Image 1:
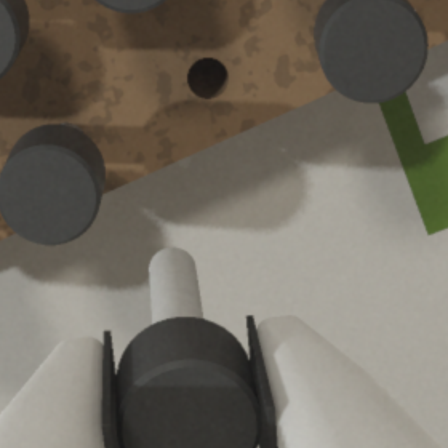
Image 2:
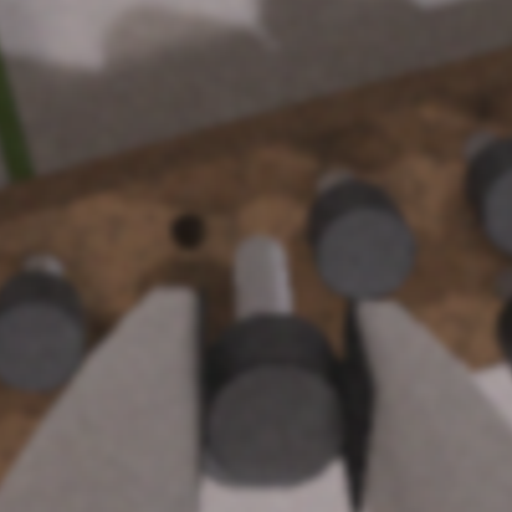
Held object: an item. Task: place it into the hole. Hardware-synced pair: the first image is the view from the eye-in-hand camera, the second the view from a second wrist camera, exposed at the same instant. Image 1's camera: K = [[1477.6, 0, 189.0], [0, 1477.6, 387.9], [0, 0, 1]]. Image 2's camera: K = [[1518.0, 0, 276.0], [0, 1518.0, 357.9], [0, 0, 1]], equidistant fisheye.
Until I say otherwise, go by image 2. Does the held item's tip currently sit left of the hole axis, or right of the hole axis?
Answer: Right
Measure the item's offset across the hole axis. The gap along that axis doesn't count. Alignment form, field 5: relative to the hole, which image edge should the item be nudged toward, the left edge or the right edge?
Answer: Left edge
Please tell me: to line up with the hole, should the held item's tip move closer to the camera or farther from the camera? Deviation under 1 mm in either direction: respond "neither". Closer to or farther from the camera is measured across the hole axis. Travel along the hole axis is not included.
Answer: Farther
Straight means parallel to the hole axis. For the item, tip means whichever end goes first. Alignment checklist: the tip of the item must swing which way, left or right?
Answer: left
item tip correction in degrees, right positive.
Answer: -3
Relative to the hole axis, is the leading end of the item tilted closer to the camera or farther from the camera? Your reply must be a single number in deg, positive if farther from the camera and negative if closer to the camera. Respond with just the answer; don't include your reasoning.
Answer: 1
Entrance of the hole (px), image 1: (207, 78)
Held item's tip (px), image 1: (172, 268)
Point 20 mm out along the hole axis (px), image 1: (207, 115)
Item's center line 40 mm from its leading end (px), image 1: (189, 425)
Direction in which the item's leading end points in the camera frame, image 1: [-0.05, -0.41, 0.91]
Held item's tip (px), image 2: (259, 258)
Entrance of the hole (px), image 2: (188, 231)
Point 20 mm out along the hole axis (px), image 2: (196, 286)
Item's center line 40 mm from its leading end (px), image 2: (276, 423)
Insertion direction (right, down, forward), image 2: [-0.10, -0.41, 0.91]
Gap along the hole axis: 0.0406 m
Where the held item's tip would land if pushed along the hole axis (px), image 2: (230, 151)
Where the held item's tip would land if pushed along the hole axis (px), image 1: (179, 167)
